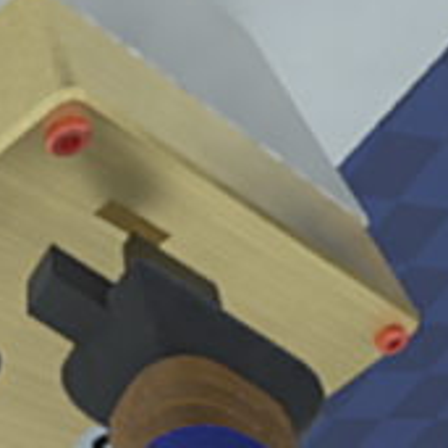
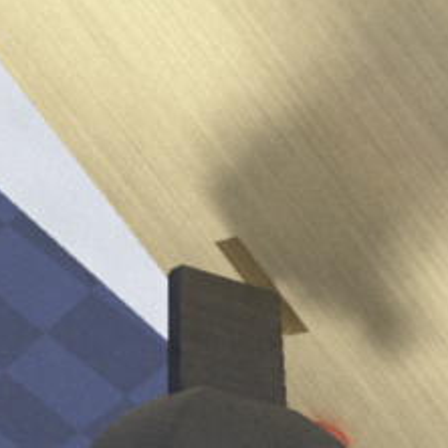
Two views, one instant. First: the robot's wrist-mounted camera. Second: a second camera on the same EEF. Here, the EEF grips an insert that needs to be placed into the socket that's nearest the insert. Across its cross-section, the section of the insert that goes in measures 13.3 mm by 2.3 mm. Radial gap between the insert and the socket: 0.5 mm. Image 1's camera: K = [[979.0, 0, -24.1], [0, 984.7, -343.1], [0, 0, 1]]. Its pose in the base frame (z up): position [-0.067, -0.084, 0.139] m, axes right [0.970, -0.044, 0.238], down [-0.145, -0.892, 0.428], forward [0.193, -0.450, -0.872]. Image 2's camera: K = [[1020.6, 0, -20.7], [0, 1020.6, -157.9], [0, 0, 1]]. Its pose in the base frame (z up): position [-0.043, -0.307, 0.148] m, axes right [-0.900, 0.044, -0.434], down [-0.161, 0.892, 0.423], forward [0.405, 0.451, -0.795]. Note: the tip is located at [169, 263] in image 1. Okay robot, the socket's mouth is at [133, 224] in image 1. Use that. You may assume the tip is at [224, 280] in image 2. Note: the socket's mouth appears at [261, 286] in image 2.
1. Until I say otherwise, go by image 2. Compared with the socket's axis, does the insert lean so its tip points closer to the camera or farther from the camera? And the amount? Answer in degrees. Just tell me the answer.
22 degrees closer

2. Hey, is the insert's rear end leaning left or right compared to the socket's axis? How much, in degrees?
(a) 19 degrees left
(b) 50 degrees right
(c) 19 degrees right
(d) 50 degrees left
c

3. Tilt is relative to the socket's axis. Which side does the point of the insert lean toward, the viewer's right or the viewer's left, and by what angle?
The viewer's left, 19°

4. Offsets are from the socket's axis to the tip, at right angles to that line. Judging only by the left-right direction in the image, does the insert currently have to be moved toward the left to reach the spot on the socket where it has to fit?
No

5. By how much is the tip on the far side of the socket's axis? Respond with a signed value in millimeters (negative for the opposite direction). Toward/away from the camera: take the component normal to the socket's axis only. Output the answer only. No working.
-3

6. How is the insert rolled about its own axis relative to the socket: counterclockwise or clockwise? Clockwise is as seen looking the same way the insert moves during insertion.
Counterclockwise
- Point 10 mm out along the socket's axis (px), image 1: [164, 301]
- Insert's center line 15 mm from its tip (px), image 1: [185, 351]
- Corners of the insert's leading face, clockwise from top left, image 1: [132, 229], [215, 282], [205, 296], [123, 243]
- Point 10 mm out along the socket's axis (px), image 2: [241, 360]
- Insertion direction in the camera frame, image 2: [0.43, -0.42, 0.80]
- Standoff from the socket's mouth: 4 mm
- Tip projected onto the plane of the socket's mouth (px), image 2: [232, 254]
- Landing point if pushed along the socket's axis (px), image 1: [157, 235]
